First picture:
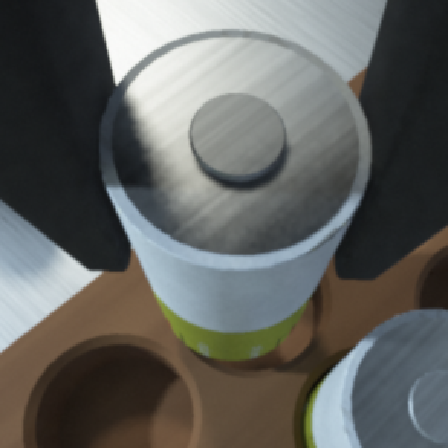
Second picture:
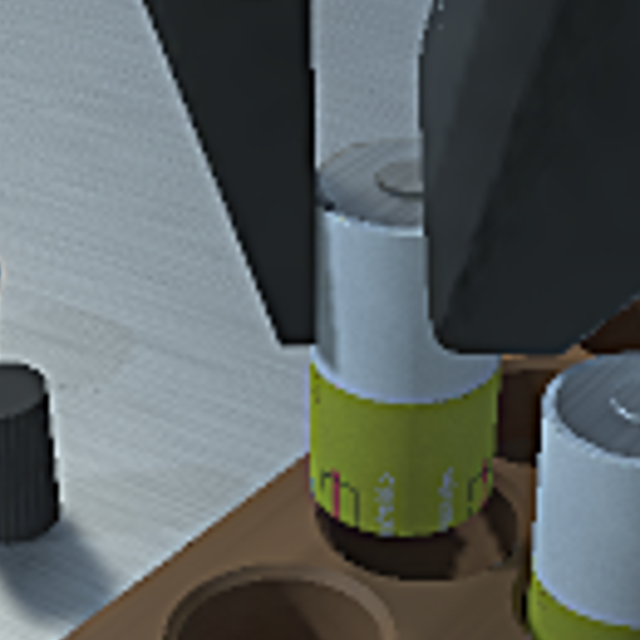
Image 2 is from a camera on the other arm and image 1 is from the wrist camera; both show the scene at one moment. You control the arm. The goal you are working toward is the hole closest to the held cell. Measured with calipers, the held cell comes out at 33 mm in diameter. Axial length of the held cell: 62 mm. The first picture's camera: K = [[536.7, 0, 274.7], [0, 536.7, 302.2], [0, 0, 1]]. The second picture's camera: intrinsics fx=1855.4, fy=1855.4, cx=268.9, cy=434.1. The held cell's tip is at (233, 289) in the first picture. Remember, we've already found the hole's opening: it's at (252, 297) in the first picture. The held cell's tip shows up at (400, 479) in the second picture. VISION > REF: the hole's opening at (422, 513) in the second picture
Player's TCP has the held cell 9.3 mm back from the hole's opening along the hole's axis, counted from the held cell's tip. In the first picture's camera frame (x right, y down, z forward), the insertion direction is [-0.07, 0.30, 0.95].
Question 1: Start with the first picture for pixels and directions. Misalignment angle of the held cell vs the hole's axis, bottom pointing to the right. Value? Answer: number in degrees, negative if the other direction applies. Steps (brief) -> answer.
Bottom at (233, 289)
50 mm back along its center line: (236, 184)
If it were straight, that would be at (232, 175)
The difference has a component of 4.4 px to the right
At about 7.17 px/mm, that's 4.4 / 7.17 = 0.6 mm
Its upper end leans asin(0.6 / 50) = 1° that way, so its bottom points to the left
Answer: -1
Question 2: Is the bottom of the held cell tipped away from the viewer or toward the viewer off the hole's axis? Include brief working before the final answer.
If it were straight, the held cell would be seen about 19° from end-on
It's seen about 17° from end-on
Its upper end leans 19 - 17 = 2° toward the viewer, so its bottom points away from the viewer
Answer: away
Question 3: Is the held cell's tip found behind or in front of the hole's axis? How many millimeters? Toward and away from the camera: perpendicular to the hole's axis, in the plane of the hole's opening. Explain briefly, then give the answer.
The first picture: bottom at (233, 289), hole at (252, 297)
The second picture: bottom at (400, 479), hole at (422, 513)
Let g be the gap along the axis, d the offset away from the first picture's camera, and s the offset to the right in the first picture
s ≈ -4.6 mm
In the first picture it looks 1.4 mm out along the axis: 0.31 g + 0.95 d + 0.05 s = 1.4
In the second picture it looks 6.1 mm out along the axis: 0.79 g + 0.6 d + 0.11 s = 6.1
Solving: g = 9.4 mm, d = -1.3 mm
Answer: in front, 1.3 mm
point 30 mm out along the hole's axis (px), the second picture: (426, 378)
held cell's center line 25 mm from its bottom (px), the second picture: (404, 365)
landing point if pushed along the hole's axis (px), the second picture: (399, 519)
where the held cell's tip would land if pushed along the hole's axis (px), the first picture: (233, 301)
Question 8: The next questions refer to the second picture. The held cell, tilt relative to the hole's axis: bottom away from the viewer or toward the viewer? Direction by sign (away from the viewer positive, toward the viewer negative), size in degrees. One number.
+1
